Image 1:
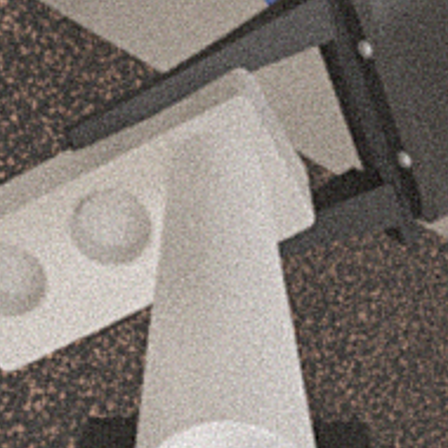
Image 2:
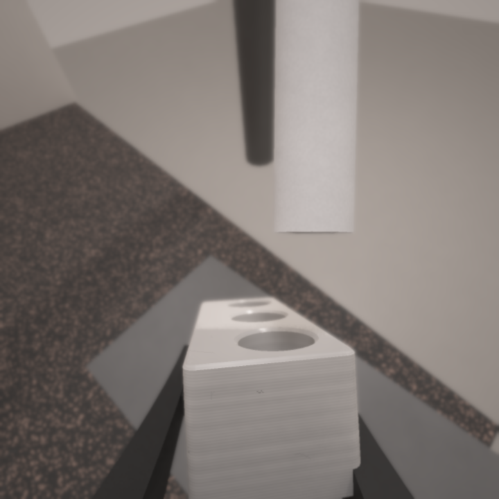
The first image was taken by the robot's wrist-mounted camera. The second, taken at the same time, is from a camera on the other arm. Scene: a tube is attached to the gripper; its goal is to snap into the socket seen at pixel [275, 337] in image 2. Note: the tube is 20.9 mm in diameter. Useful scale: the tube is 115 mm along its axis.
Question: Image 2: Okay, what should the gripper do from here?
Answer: Tilt the tube's back end 4° left and 3° away from the camera, pivoting on its leading end. Move the tube 11.2 mm left and 2.4 mm away from the camera. Then push it straight in.
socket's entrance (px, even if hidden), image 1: [218, 175]
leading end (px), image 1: [215, 175]
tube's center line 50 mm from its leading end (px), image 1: [218, 265]
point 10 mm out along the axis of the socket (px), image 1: [218, 191]
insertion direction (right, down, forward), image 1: [0.01, -0.31, 0.95]
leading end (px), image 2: [312, 232]
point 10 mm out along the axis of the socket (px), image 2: [274, 301]
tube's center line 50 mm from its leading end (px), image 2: [315, 39]
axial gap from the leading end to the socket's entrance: 28.3 mm
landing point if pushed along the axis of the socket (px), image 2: [317, 339]
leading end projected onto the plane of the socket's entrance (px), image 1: [217, 132]
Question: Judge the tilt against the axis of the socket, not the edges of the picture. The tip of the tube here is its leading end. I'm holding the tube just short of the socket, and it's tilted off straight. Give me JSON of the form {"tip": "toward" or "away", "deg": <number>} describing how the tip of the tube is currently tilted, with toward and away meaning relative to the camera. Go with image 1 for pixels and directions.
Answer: {"tip": "away", "deg": 4}
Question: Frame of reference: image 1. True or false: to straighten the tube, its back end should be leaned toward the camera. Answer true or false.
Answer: false
